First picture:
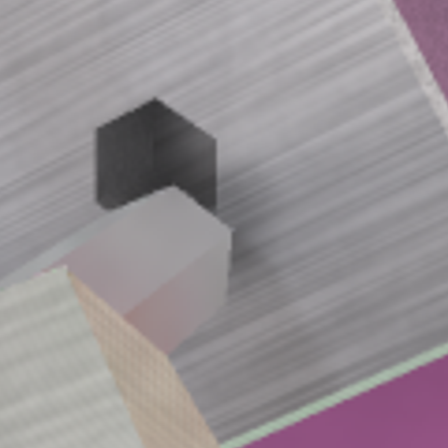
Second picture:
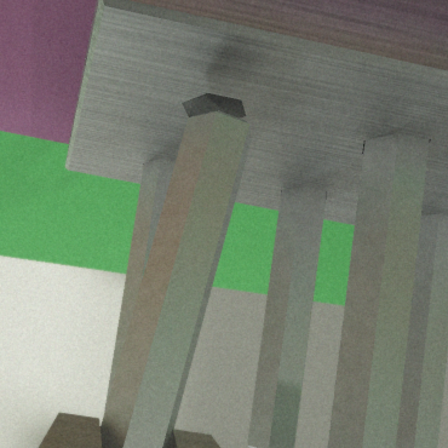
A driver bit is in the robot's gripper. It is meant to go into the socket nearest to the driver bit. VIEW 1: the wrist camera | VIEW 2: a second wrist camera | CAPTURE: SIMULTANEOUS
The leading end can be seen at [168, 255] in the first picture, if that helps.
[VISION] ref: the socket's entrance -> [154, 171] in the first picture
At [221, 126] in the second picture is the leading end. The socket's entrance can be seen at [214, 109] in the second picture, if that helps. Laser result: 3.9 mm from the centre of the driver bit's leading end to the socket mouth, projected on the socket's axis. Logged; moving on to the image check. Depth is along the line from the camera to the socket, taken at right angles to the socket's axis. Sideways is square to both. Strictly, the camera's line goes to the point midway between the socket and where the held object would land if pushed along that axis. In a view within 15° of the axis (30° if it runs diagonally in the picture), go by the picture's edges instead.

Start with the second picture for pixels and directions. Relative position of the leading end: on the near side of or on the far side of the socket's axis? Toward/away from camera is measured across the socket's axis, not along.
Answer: near side
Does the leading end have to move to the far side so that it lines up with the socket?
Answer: yes
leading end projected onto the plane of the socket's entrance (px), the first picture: [192, 240]
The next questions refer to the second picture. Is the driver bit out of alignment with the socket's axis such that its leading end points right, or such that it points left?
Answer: right
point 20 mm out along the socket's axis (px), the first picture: [10, 252]
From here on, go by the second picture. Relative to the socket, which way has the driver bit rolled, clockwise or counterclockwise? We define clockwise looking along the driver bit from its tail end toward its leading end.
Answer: clockwise
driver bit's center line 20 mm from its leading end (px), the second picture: [174, 296]
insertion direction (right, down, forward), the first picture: [0.41, -0.11, 0.90]
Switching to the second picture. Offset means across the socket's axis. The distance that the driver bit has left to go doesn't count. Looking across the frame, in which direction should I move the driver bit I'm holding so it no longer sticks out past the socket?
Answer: To the left.
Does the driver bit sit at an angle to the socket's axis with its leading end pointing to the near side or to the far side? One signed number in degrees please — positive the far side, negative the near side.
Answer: 2
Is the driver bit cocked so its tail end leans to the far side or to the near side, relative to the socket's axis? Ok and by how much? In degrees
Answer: 2° to the near side
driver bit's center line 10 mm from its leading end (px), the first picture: [121, 291]
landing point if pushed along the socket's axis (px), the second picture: [225, 93]
